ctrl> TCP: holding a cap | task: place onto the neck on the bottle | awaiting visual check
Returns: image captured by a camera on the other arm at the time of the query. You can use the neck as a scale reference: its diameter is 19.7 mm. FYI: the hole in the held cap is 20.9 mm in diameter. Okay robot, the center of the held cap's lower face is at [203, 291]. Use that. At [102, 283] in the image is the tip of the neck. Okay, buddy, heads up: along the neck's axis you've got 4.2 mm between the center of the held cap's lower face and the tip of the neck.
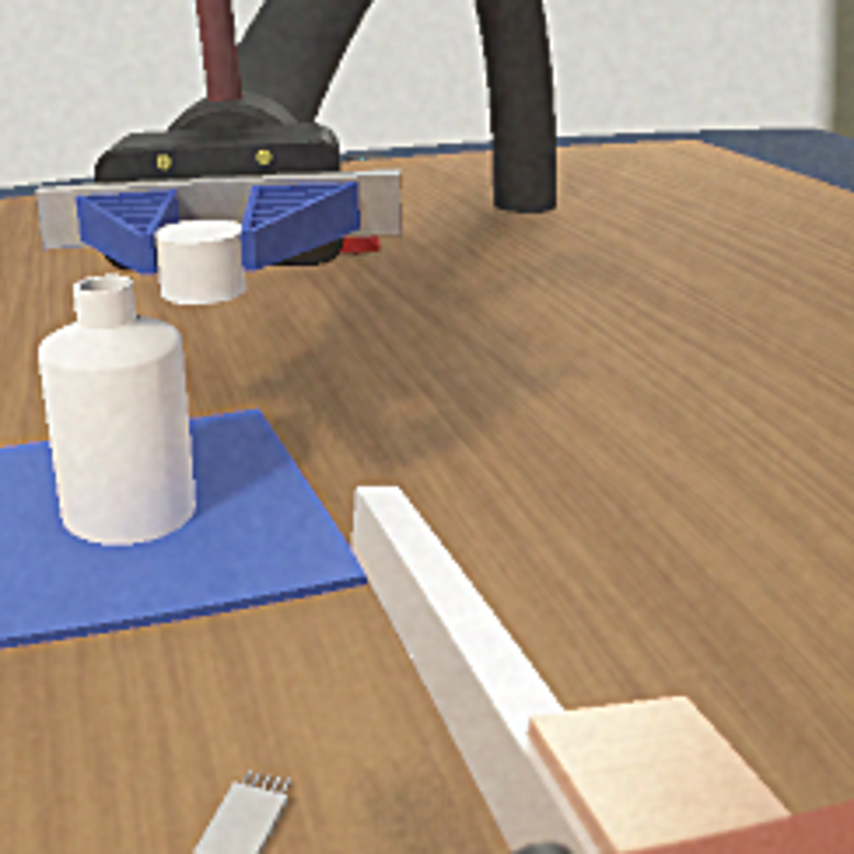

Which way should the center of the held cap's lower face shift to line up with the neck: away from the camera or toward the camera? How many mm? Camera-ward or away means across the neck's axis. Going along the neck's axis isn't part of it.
Hard to tell from this view: probably between 17 mm away and 34 mm away. A closer look or another angle would help.
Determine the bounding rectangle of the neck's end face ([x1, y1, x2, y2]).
[73, 274, 132, 293]
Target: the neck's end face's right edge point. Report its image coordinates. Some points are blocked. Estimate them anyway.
[132, 280]
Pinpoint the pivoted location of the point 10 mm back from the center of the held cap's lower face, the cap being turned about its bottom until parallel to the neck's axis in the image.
[201, 259]
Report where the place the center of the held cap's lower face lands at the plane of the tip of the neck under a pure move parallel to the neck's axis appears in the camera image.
[204, 304]
